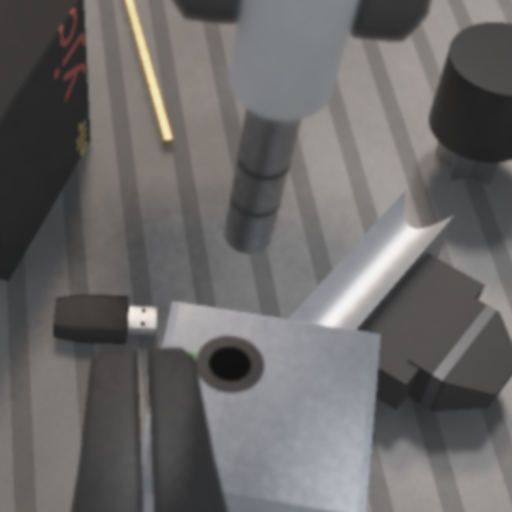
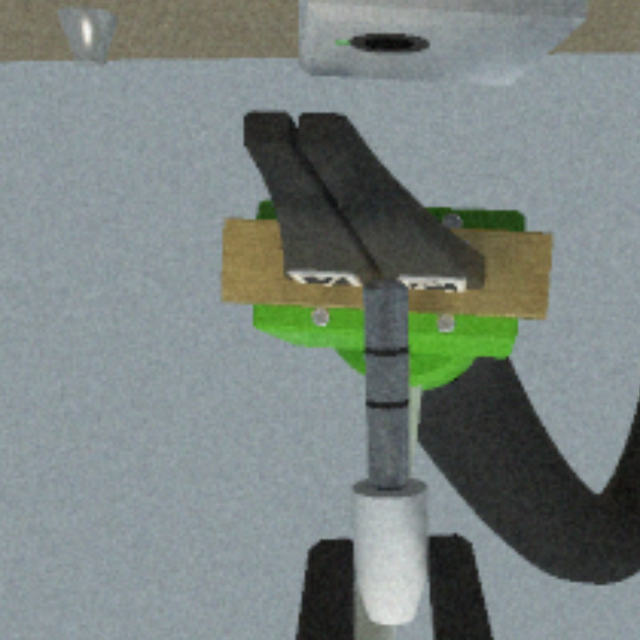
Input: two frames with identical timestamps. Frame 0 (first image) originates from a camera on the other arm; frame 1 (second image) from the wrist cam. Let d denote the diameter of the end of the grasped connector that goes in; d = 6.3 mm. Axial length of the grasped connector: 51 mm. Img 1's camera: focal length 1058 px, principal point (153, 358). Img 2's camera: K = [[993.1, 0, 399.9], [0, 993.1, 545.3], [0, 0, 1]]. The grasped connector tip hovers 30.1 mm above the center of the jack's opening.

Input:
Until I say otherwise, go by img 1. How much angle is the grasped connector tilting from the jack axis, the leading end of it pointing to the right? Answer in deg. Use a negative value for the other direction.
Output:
-3
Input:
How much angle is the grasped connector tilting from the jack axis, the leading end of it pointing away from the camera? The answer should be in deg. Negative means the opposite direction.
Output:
6
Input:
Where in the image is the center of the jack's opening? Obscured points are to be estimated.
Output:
(229, 363)
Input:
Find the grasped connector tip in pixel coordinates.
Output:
(247, 238)
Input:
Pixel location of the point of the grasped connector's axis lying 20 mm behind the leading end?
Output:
(268, 140)
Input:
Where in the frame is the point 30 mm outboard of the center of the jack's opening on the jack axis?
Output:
(246, 238)
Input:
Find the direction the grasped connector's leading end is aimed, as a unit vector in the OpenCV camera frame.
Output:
[-0.04, 0.47, 0.88]
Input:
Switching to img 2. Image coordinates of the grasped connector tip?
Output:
(385, 280)
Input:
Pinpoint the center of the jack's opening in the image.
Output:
(389, 43)
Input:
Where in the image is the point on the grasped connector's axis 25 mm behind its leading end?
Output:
(388, 454)
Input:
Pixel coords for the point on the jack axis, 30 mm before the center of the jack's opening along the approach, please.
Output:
(385, 279)
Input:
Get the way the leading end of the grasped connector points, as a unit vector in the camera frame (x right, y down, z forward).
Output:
[-0.01, -0.94, -0.35]
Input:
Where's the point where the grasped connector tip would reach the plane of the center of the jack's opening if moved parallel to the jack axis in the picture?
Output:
(389, 43)
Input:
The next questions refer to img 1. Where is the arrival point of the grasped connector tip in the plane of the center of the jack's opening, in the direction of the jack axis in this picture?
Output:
(230, 364)
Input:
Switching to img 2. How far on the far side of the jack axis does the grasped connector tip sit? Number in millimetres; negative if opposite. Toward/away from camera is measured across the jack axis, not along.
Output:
0.0
